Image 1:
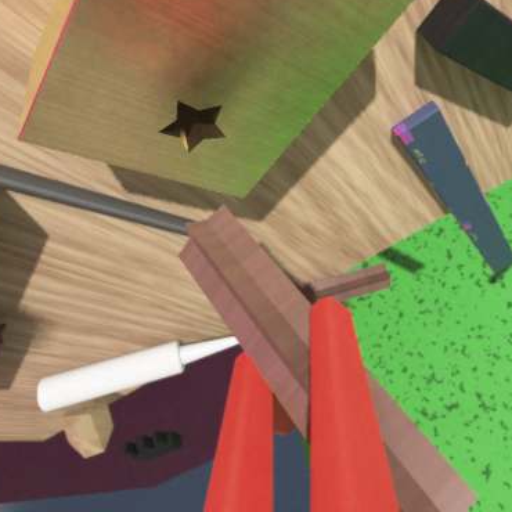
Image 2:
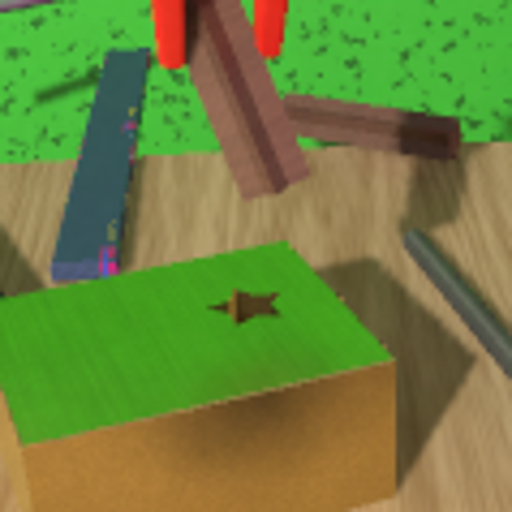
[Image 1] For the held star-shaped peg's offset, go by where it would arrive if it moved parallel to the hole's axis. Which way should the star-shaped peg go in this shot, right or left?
It should go right.
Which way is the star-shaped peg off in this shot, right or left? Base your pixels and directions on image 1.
It's off to the left.
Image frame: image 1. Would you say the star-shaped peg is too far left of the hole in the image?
Yes
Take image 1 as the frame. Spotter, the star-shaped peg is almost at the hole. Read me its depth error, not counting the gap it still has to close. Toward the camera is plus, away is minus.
-9 mm
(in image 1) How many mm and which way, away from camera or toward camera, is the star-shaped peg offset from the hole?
9 mm away from the camera.
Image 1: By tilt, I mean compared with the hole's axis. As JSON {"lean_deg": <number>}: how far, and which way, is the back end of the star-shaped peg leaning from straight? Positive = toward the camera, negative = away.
{"lean_deg": 3}
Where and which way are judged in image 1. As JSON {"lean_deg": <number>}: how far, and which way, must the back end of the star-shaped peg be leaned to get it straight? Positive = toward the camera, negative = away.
{"lean_deg": -3}
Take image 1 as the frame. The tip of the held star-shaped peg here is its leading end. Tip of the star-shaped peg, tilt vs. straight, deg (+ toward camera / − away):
-3°
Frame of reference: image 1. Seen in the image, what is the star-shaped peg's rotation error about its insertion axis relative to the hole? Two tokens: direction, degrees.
anticlockwise 15
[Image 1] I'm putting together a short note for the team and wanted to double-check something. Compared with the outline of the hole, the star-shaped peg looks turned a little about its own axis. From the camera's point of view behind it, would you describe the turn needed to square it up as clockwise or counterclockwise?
Clockwise
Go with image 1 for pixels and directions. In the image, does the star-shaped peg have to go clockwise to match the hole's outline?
Yes.
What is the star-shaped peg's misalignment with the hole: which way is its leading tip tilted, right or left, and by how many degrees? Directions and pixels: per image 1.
Left, 22 degrees
